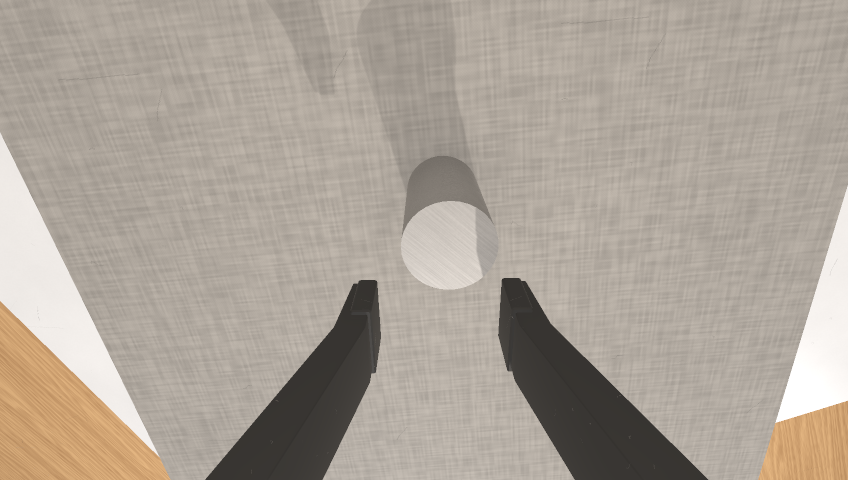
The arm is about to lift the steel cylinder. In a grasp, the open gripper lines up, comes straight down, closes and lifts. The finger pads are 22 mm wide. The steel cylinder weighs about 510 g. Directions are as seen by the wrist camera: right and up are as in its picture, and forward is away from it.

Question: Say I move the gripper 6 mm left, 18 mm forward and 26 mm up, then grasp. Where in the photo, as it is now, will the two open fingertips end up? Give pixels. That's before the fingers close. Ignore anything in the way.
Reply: (369, 238) and (476, 236)

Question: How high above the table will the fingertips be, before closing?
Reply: 50 mm

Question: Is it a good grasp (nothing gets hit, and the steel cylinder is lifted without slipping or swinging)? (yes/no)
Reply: no

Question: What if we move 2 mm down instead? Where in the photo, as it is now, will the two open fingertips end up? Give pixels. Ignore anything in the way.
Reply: (379, 315) and (499, 313)

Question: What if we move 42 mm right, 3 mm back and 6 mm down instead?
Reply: (499, 326) and (621, 325)

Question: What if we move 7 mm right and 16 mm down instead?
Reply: (398, 353) and (519, 351)

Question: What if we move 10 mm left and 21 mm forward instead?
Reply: (359, 301) and (466, 300)

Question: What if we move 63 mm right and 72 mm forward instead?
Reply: (513, 287) and (595, 286)

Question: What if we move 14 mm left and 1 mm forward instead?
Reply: (340, 309) and (459, 307)

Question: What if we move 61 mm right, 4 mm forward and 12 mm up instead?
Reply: (545, 275) and (663, 273)
